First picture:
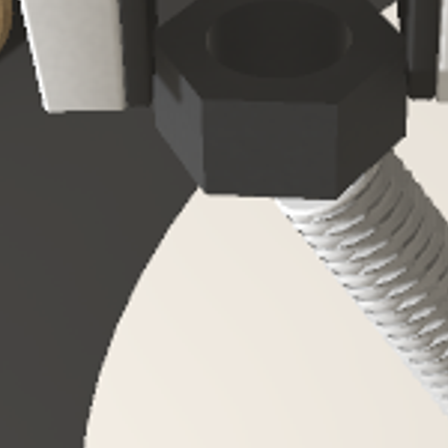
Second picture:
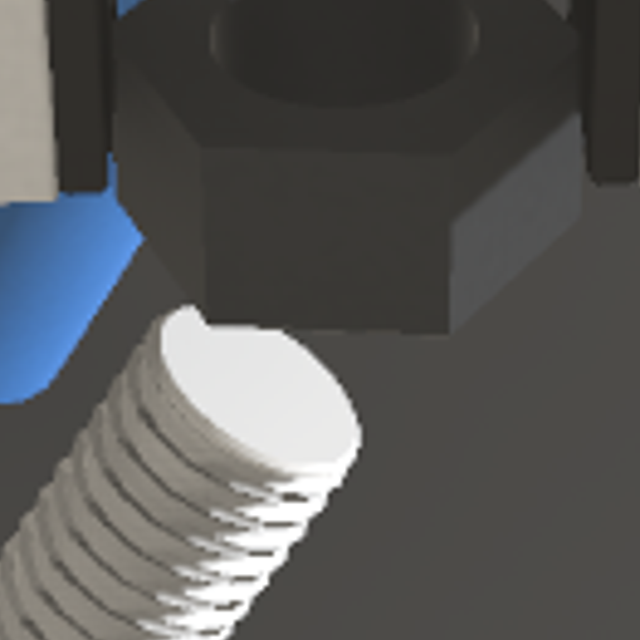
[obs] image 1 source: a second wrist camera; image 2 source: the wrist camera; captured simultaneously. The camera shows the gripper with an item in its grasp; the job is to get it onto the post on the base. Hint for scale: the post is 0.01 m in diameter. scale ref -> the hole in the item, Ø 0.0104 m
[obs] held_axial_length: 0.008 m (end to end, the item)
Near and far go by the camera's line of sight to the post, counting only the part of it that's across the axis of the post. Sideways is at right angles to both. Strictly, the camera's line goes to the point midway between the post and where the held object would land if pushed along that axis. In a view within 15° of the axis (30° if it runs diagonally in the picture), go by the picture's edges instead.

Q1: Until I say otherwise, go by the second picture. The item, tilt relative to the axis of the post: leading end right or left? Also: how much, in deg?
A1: 28° right
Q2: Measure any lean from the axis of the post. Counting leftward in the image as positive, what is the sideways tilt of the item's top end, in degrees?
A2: 28°
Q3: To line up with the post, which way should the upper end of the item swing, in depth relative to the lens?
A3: Away from the lens
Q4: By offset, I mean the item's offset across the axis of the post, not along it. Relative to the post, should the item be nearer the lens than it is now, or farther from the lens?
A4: Nearer
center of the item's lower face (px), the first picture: (279, 134)
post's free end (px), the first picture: (325, 165)
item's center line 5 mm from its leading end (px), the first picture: (278, 78)
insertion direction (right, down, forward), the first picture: [0.58, 0.66, 0.48]
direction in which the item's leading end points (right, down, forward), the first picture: [0.07, 0.81, 0.58]
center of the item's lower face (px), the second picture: (345, 214)
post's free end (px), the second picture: (259, 384)
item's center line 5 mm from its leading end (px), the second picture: (344, 109)
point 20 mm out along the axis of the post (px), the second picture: (524, 2)
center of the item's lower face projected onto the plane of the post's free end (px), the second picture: (261, 337)
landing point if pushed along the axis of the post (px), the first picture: (326, 193)
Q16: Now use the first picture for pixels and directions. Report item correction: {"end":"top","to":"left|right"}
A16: {"end":"top","to":"left"}
